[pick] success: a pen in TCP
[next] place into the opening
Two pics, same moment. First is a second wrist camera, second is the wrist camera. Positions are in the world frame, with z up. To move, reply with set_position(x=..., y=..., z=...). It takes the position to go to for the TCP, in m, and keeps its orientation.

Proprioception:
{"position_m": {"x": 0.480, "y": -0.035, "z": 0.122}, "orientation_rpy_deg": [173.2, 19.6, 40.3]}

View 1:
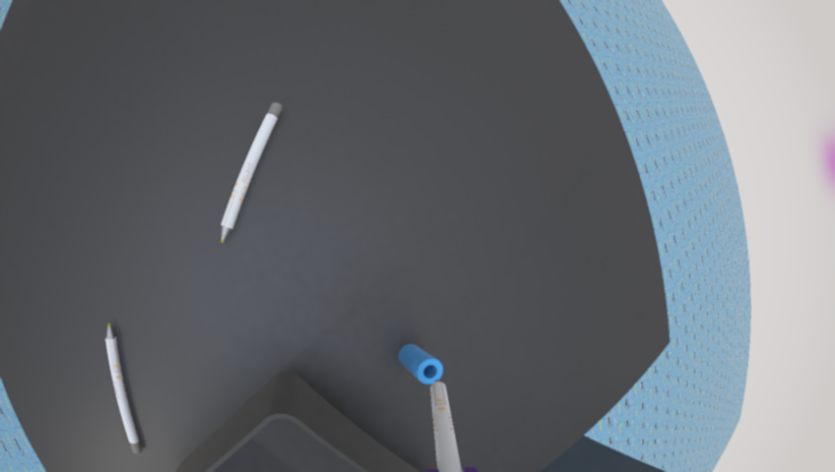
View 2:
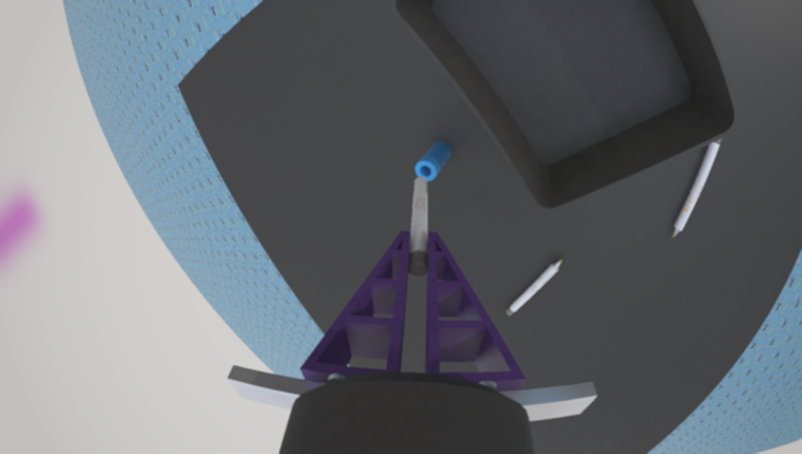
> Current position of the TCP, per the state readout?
{"x": 0.480, "y": -0.035, "z": 0.122}
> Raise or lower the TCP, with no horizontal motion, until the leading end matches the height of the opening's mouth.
set_position(x=0.480, y=-0.035, z=0.111)
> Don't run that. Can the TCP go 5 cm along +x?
set_position(x=0.530, y=-0.035, z=0.122)
